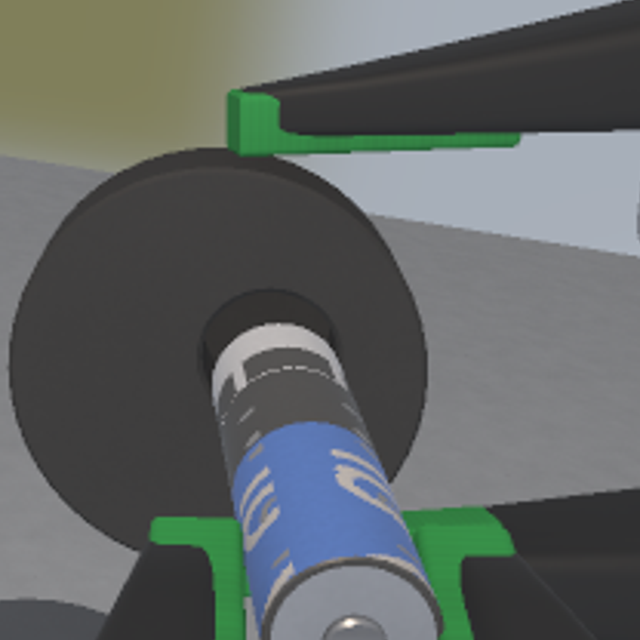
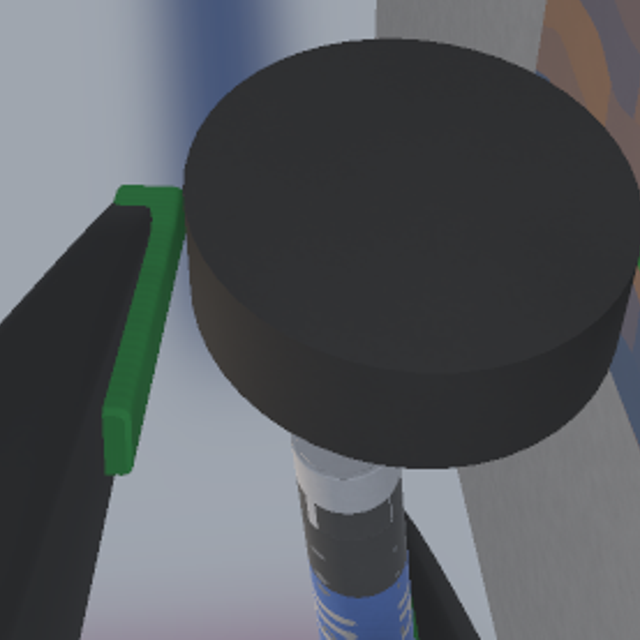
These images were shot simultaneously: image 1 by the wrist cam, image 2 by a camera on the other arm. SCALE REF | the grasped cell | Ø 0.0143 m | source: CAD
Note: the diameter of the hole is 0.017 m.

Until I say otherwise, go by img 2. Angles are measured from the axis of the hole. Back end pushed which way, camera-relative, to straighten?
Away from the camera.
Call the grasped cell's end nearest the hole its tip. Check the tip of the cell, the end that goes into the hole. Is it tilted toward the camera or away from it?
Away from it
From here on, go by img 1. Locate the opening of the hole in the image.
[269, 358]
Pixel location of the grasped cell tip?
[276, 383]
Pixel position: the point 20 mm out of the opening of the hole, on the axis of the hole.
[275, 410]
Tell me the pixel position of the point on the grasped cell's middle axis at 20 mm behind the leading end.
[301, 465]
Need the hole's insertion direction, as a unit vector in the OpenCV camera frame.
[0.11, -0.18, 0.98]
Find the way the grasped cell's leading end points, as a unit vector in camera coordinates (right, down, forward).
[0.03, -0.28, 0.96]
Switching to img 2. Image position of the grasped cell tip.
[343, 430]
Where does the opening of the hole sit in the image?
[383, 318]
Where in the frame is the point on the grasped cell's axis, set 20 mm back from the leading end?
[354, 525]
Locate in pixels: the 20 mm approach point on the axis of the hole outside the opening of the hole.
[377, 417]
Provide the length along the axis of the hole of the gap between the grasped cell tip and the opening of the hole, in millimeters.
23.5
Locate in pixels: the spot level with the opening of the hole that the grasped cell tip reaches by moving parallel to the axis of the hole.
[348, 316]
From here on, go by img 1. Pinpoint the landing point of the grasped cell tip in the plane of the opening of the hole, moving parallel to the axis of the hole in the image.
[269, 325]
